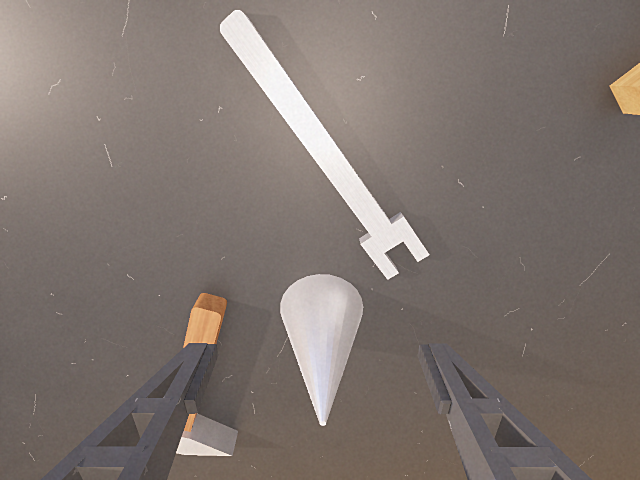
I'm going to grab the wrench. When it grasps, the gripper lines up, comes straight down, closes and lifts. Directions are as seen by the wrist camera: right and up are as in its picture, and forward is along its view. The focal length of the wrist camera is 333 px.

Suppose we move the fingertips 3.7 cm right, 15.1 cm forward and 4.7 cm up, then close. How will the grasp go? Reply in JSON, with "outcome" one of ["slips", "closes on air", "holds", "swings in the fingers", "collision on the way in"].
{"outcome": "swings in the fingers"}

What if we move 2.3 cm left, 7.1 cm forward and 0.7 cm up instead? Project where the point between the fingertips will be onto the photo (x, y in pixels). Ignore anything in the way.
(270, 285)

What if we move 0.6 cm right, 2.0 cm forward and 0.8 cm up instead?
(336, 305)

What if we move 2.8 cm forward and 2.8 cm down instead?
(318, 402)

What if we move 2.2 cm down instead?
(318, 430)

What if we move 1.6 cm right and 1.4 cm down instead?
(378, 401)

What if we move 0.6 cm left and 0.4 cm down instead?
(297, 365)

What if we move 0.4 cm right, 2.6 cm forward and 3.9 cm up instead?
(331, 212)

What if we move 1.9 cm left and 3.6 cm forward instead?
(267, 317)
